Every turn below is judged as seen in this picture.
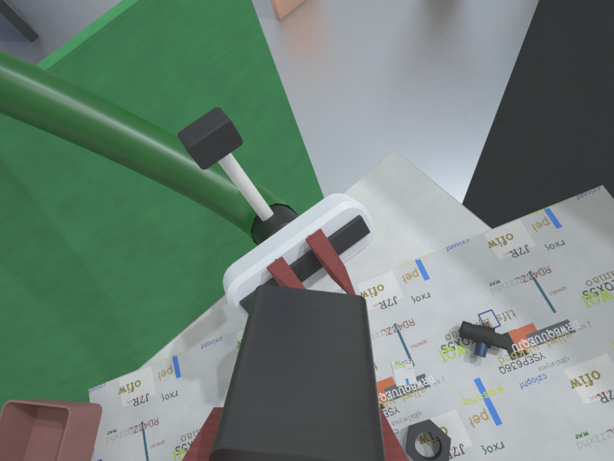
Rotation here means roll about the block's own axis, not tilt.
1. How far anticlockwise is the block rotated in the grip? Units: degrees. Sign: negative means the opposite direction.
-6

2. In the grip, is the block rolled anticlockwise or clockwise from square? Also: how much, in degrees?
6 deg clockwise
